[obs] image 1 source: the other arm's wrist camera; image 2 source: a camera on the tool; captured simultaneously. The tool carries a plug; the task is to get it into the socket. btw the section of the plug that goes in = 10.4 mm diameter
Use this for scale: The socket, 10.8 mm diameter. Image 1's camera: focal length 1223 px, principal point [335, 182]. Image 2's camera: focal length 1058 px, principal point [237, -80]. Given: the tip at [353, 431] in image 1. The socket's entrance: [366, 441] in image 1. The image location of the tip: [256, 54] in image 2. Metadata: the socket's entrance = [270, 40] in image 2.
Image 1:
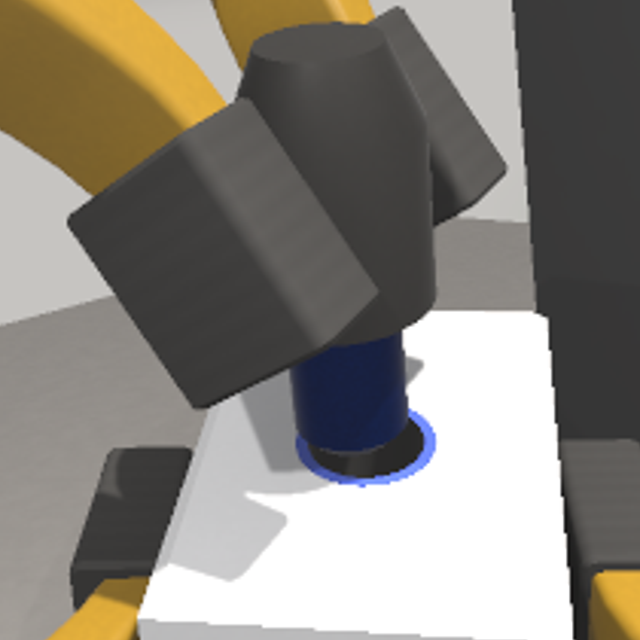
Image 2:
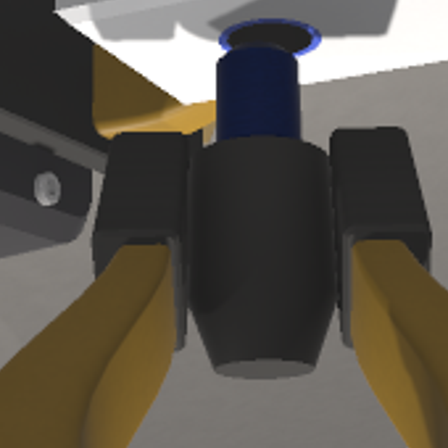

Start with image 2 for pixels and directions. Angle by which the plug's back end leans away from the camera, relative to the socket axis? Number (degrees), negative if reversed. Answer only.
-3.0
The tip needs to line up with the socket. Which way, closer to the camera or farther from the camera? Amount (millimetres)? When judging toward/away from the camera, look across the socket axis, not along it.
farther, 0.4 mm
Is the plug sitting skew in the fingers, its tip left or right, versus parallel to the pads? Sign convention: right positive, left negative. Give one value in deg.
0.0
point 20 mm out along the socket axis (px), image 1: [360, 250]
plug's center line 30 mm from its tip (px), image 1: [325, 122]
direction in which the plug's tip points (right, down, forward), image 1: [0.08, 0.92, 0.39]
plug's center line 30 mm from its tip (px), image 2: [262, 302]
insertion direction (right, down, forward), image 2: [-0.01, -0.87, 0.50]
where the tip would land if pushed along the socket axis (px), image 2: [256, 39]
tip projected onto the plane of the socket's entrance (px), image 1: [353, 450]
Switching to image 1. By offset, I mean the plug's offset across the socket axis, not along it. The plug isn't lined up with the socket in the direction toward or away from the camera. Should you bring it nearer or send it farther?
Farther
